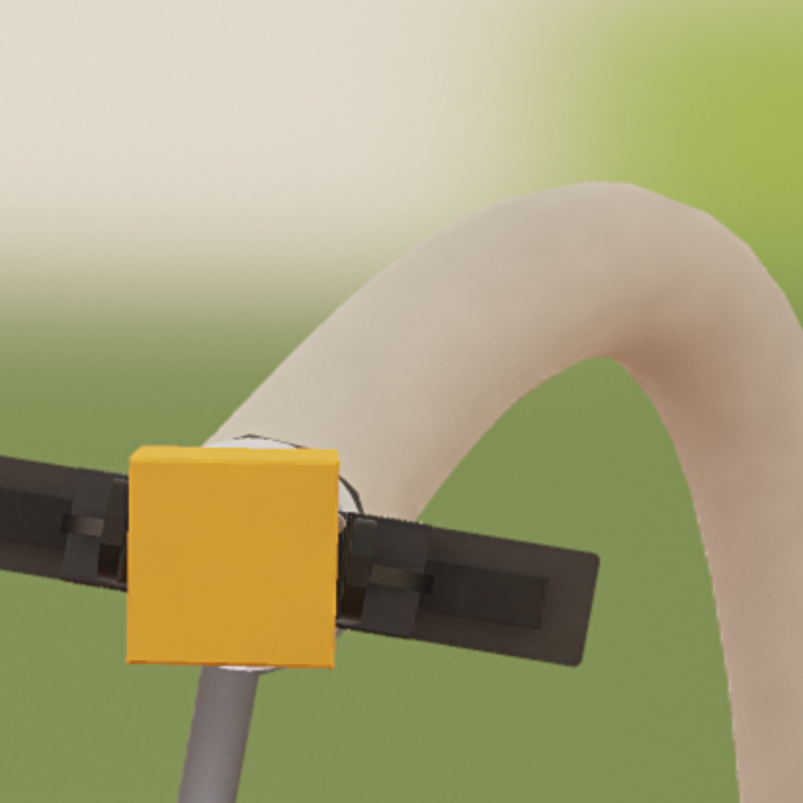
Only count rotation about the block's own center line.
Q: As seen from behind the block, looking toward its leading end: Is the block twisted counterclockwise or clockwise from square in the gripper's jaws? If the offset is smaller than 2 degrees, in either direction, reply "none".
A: Clockwise

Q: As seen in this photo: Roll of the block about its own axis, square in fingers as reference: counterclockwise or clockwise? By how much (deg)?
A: Counterclockwise, 8 degrees

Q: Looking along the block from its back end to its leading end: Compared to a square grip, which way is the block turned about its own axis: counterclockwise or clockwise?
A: Clockwise

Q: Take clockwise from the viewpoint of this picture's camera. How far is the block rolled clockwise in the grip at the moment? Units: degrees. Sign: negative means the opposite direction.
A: -8
